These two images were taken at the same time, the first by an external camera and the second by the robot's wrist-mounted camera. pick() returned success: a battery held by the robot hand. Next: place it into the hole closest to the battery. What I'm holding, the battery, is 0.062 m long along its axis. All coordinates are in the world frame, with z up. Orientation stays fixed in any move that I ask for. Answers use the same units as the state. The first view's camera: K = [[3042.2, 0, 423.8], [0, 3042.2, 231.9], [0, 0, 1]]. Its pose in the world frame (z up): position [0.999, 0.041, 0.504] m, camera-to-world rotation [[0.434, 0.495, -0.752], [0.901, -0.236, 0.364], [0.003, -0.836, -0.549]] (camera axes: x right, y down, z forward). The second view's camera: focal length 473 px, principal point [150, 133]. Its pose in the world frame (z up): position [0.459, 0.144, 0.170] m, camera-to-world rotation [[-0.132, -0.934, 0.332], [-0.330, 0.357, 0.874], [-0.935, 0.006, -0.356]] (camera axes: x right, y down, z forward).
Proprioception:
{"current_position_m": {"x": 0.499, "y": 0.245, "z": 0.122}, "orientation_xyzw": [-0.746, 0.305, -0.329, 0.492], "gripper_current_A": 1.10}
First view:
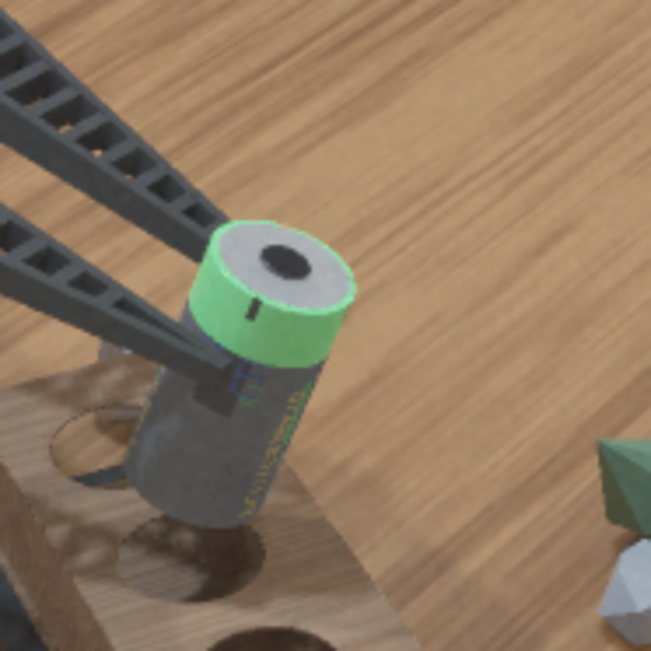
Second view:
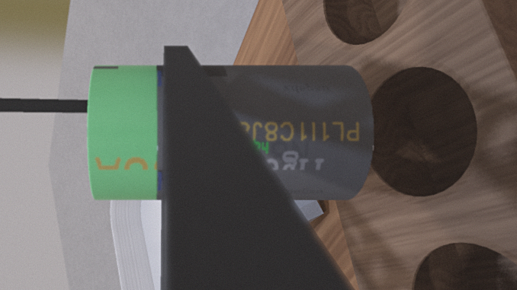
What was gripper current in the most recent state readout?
1.10 A
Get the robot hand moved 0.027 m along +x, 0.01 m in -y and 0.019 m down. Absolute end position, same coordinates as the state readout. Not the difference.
{"x": 0.526, "y": 0.235, "z": 0.103}
